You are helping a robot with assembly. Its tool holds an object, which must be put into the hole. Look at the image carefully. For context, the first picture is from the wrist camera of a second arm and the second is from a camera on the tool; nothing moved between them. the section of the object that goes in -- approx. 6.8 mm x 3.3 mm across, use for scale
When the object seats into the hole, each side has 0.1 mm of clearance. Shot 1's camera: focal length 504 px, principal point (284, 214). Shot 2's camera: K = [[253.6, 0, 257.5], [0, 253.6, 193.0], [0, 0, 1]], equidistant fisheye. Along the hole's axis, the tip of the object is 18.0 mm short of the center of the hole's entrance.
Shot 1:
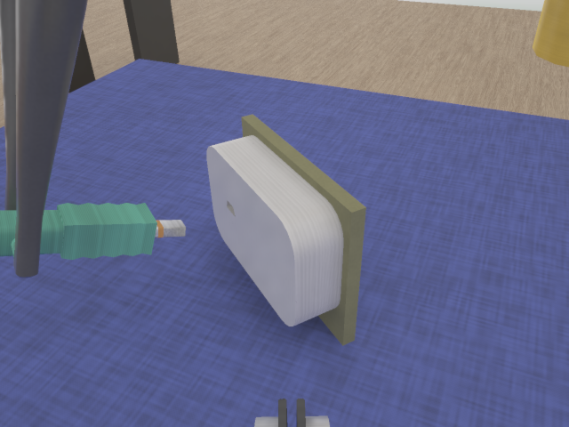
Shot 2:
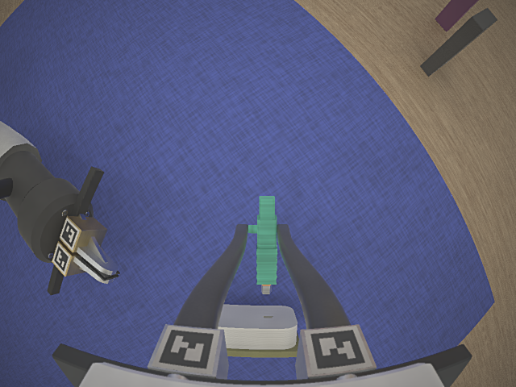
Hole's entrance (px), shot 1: (230, 207)
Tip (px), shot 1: (182, 227)
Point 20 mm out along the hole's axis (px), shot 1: (174, 225)
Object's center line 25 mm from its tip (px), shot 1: (104, 229)
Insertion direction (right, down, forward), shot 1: [0.88, -0.30, 0.38]
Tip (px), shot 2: (266, 293)
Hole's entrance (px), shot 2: (267, 317)
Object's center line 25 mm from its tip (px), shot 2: (266, 262)
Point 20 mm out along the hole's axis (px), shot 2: (268, 290)
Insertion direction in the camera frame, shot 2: [-0.01, 1.00, -0.06]
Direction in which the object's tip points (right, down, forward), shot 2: [0.01, 0.96, 0.27]
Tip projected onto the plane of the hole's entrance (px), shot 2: (265, 316)
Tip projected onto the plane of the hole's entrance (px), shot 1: (232, 211)
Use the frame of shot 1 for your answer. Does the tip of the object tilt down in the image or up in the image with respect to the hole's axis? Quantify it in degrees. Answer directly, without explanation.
15° down
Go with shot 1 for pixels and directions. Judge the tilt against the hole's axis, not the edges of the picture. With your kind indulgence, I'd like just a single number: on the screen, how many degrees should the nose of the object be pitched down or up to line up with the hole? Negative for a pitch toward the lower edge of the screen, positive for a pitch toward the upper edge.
+15°
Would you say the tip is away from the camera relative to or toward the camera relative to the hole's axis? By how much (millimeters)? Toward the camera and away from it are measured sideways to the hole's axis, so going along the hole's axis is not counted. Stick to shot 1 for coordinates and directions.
1 mm toward
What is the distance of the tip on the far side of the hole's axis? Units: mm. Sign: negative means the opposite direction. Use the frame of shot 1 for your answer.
-1
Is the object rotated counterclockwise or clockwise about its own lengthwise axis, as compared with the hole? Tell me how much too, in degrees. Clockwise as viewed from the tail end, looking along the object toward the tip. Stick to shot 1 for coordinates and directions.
0°
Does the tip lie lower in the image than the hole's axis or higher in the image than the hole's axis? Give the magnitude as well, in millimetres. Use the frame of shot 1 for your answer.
1 mm lower
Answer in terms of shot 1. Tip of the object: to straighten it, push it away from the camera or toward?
Toward
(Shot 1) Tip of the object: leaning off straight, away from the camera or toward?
Away
